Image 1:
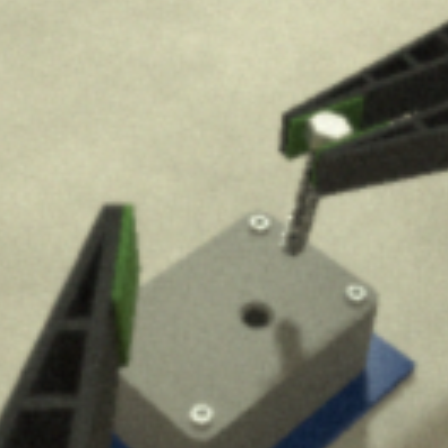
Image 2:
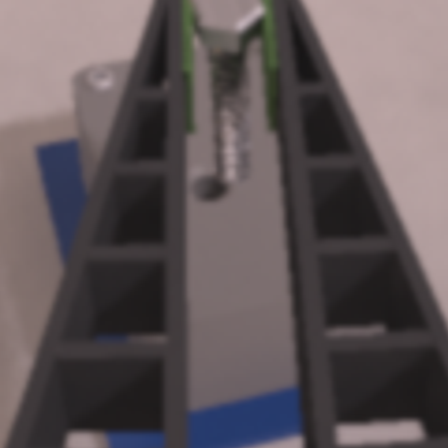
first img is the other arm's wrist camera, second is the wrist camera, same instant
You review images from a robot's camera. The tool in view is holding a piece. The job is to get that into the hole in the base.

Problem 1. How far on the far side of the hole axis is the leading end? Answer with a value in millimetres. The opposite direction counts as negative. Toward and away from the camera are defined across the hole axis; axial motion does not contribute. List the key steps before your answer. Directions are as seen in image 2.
Image 2: leading end at (232, 171), hole at (208, 183)
Image 1: leading end at (291, 249), hole at (256, 315)
Let g be the gap along the axis, d the offset away from image 2's camera, and s the offset to the right in image 2
s ≈ 4.1 mm
In image 2 it looks 1.8 mm out along the axis: 0.69 g + 0.72 d - 0.01 s = 1.8
In image 1 it looks 16.9 mm out along the axis: 0.65 g - 0.43 d + 0.62 s = 16.9
Solving: g = 14.6 mm, d = -11.4 mm
Answer: -11.4
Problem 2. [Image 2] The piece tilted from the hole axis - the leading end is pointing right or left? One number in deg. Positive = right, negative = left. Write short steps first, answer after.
Leading end at (232, 171)
30 mm back along its center line: (228, 48)
If it were straight, that would be at (232, 25)
The difference has a component of 4.6 px left
At about 7.05 px/mm, that's 4.6 / 7.05 = 0.7 mm
Its rear end leans asin(0.7 / 30) = 1° that way, so its leading end points right
Answer: 1
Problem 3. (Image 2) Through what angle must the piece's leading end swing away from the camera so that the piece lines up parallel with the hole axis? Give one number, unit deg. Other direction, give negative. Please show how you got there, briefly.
Leading end at (232, 171)
30 mm back along its center line: (228, 48)
If it were straight, that would be at (232, 25)
The difference has a component of 20.7 px closer to the camera
At about 4.46 px/mm, that's 20.7 / 4.46 = 4.6 mm
Its rear end leans asin(4.6 / 30) = 9° that way, so its leading end points farther from the camera
Answer: -9
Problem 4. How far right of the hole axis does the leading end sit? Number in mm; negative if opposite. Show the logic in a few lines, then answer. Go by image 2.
Leading end at (232, 171), hole at (208, 183)
Gap along the axis ≈ 14.6 mm
Pushed straight in, it lands at (232, 231)
Its miss has a component of 23.7 px right
Scale that way ≈ 5.84 px/mm
Offset = 23.7 / 5.84 = 4.1 mm
Answer: 4.1
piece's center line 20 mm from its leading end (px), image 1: (310, 189)
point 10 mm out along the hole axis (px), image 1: (259, 288)
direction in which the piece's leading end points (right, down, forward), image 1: [-0.19, 0.77, 0.60]
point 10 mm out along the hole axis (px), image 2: (207, 142)
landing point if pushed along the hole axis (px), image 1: (286, 288)
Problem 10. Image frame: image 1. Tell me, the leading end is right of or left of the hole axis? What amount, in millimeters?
6.9 mm right
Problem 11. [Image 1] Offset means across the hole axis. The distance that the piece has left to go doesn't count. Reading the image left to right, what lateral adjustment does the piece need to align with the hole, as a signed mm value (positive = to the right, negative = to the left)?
-6.9 mm
